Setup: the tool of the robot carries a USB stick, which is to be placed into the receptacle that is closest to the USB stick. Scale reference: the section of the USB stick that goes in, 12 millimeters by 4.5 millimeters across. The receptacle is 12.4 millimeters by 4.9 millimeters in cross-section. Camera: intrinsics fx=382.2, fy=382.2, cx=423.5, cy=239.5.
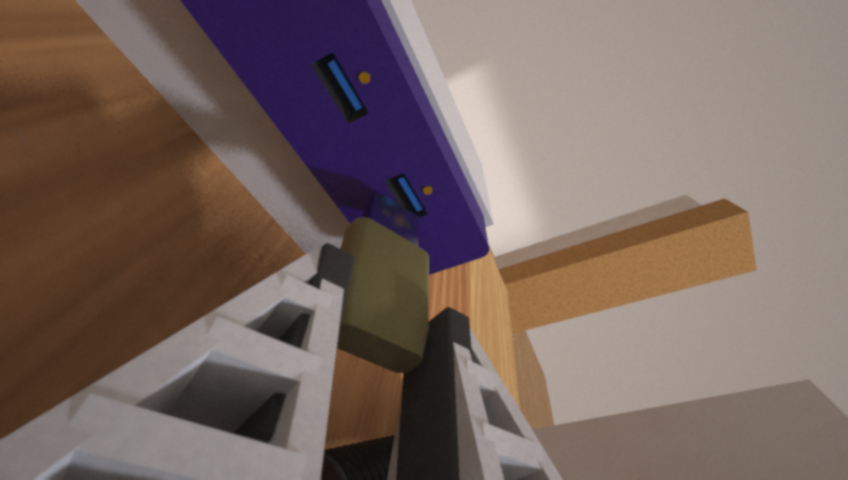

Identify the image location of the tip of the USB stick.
(393, 210)
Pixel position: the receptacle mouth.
(407, 198)
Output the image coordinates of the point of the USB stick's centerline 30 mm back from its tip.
(378, 315)
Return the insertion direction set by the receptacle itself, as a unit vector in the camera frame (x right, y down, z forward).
[0.02, -0.64, 0.77]
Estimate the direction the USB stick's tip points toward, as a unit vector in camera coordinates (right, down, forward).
[0.02, -0.64, 0.77]
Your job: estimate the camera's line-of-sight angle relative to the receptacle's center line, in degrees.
34°
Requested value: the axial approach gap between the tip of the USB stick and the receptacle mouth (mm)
3 mm
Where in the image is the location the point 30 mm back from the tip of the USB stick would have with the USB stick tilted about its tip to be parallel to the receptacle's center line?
(378, 315)
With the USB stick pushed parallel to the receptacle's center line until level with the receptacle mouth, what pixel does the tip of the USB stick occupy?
(394, 202)
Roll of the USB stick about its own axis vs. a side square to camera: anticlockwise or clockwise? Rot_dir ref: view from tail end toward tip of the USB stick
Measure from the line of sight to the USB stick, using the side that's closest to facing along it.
clockwise
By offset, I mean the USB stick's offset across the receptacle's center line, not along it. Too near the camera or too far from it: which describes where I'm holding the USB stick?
Too far from it.
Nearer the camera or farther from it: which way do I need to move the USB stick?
Nearer the camera.
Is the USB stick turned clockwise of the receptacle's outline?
No.
